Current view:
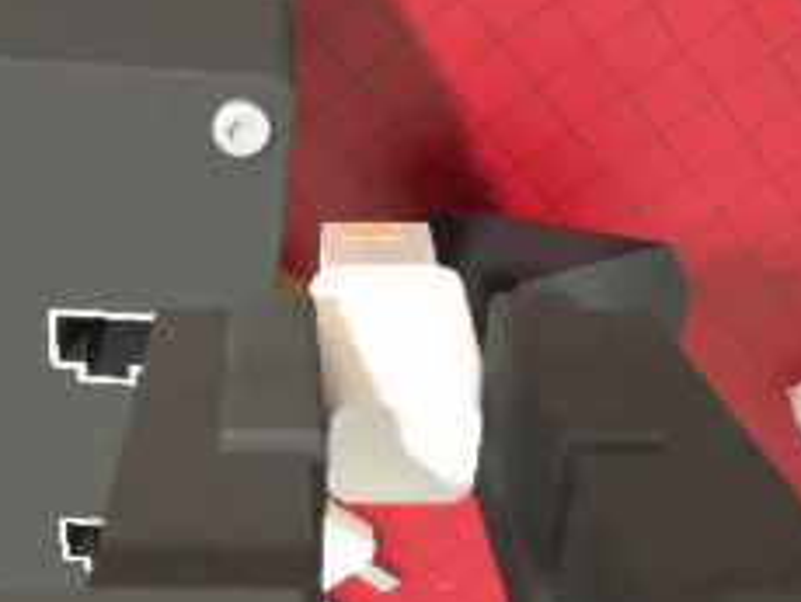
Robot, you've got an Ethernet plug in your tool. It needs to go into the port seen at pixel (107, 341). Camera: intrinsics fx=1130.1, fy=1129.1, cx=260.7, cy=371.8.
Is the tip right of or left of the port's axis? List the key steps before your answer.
Tip at (373, 248), port at (107, 341)
Gap along the axis ≈ 2.0 mm
Pushed straight in, it lands at (371, 238)
Its miss has a component of 261.5 px right
Scale that way ≈ 8.54 px/mm
Offset = 261.5 / 8.54 = 30.6 mm
Answer: Right
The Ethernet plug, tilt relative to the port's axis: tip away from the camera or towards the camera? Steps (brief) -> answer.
Tip at (373, 248)
30 mm back along its center line: (396, 411)
If it were straight, that would be at (398, 429)
The difference has a component of 17.3 px towards the camera
At about 8.28 px/mm, that's 17.3 / 8.28 = 2.1 mm
Its rear end leans asin(2.1 / 30) = 4° that way, so its tip points away from the camera
Answer: Away
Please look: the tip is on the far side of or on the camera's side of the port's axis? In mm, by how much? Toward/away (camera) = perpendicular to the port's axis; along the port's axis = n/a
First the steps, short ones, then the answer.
Tip at (373, 248), port at (107, 341)
Gap along the axis ≈ 2.0 mm
Pushed straight in, it lands at (371, 238)
Its miss has a component of 110.1 px towards the camera
Scale that way ≈ 6.96 px/mm
Offset = 110.1 / 6.96 = 15.8 mm
Answer: 15.8 mm to the camera's side
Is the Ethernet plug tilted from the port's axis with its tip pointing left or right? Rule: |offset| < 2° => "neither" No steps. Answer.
neither
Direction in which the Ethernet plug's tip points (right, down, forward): [0.01, -0.58, 0.81]
